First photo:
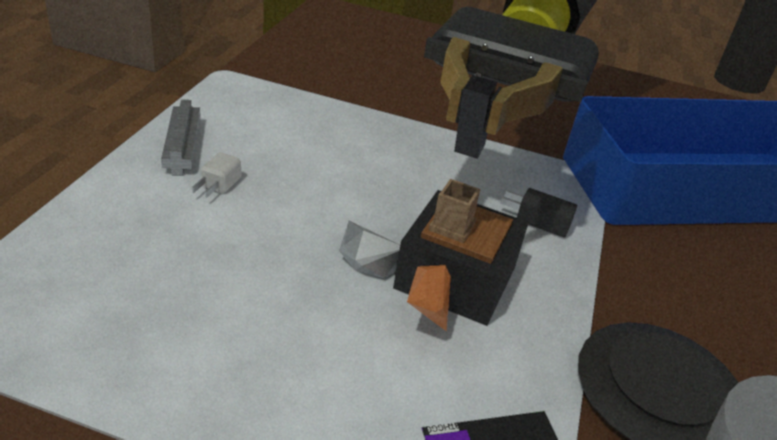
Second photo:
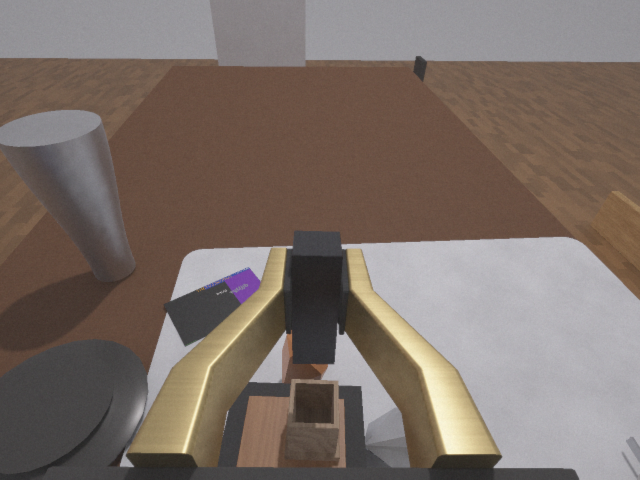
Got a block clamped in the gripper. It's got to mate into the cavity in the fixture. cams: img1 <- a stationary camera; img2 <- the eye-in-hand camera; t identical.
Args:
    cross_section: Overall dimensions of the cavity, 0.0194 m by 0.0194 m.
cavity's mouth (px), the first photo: (460, 191)
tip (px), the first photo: (469, 148)
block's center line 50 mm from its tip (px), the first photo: (479, 87)
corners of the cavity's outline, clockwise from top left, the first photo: (452, 180), (476, 189), (468, 202), (442, 193)
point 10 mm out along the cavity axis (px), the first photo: (462, 180)
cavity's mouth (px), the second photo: (313, 402)
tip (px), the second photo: (313, 348)
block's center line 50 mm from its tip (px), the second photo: (317, 247)
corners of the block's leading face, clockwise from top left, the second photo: (294, 333), (332, 334), (334, 364), (292, 364)
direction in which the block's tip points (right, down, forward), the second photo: [-0.03, 0.86, 0.50]
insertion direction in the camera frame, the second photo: [-0.02, 0.77, 0.64]
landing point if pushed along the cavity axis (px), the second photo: (312, 394)
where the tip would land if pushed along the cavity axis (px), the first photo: (459, 194)
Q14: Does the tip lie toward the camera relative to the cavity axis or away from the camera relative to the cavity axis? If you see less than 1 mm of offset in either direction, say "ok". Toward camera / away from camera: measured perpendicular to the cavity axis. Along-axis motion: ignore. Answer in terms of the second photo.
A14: away
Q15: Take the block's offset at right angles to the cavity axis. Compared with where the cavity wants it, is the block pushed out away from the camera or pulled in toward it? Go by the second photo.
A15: Pushed out
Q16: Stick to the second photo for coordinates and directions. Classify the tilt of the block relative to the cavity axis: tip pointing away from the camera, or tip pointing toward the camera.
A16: toward
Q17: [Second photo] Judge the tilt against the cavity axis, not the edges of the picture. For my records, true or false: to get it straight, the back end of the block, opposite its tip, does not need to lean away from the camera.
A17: True
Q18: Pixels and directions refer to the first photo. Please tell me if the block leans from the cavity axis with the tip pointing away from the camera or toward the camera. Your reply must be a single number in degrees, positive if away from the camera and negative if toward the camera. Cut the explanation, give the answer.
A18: 9
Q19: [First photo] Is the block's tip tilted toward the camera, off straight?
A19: No.
